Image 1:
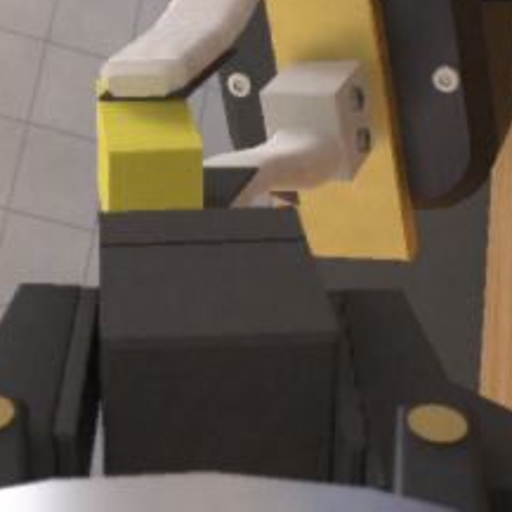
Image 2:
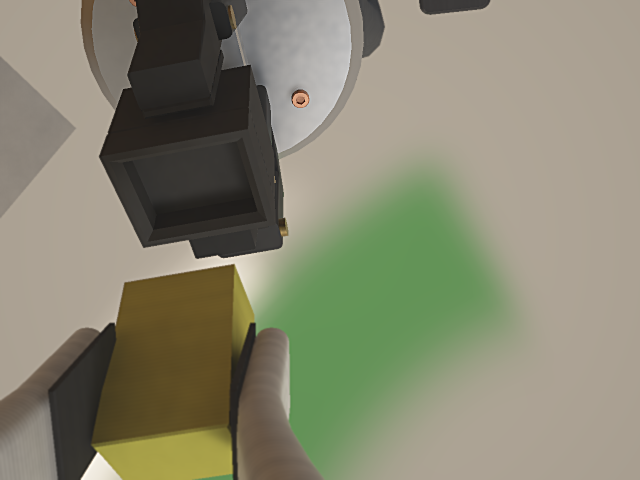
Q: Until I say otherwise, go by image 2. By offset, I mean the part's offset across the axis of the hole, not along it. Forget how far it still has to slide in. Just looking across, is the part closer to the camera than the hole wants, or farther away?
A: farther away
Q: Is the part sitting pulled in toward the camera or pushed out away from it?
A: Pushed out away from the camera, 2.5 mm.
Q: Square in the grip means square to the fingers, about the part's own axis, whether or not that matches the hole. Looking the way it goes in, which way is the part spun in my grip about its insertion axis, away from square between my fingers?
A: Counterclockwise
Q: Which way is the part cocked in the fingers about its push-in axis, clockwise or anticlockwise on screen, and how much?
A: anticlockwise, 10°
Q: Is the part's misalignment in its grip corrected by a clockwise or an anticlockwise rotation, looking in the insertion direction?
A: Clockwise
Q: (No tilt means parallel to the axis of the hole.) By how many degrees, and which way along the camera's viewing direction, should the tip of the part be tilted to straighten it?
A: 3° away from the camera
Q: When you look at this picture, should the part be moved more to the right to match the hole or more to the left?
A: left
